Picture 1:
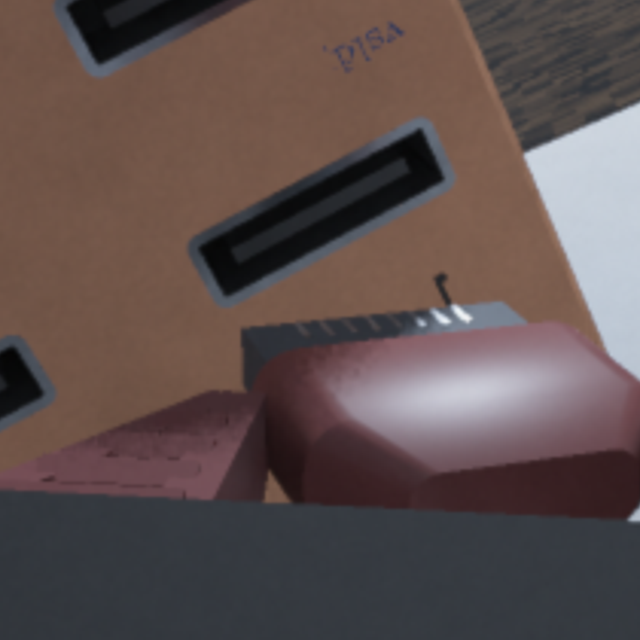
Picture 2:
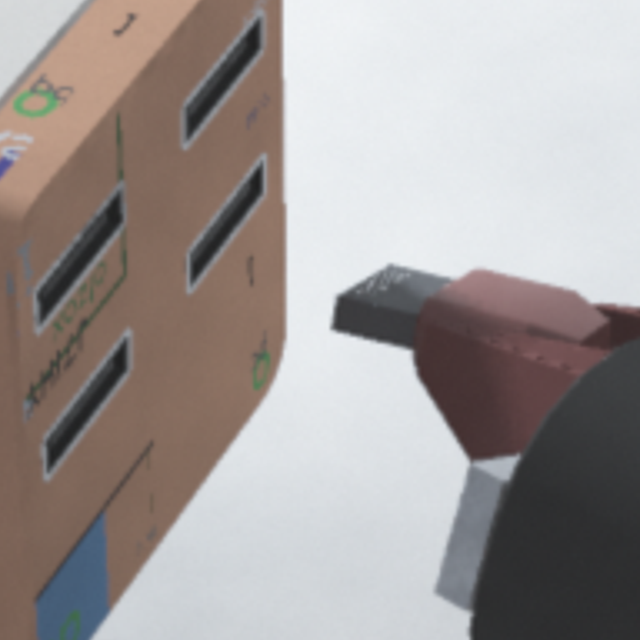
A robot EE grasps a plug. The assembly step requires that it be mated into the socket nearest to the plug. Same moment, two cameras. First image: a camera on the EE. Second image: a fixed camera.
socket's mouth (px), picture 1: (323, 212)
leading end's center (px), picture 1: (374, 341)
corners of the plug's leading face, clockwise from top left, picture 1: (240, 326), (501, 300), (499, 355), (241, 384)
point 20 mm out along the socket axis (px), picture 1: (383, 285)
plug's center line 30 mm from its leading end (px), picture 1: (516, 490)
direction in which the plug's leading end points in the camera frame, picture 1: [-0.37, -0.38, 0.85]
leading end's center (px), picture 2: (359, 296)
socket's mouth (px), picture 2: (226, 223)
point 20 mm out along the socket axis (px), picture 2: (364, 261)
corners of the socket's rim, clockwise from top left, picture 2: (263, 158), (263, 192), (189, 288), (188, 254)
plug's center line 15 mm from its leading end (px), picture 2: (467, 322)
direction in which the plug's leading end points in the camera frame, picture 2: [-0.93, -0.22, 0.29]
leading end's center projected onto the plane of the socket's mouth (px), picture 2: (218, 256)
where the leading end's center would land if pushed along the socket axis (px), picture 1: (314, 261)

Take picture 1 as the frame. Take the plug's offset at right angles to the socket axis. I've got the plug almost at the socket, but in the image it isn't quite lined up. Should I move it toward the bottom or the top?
top

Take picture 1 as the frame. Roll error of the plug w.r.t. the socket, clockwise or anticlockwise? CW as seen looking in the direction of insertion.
clockwise

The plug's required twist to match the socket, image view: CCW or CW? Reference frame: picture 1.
CCW

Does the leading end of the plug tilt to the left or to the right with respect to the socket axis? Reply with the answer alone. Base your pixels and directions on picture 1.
left

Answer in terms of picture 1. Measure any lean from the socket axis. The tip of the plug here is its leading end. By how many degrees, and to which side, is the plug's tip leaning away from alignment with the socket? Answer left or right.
3 degrees, left
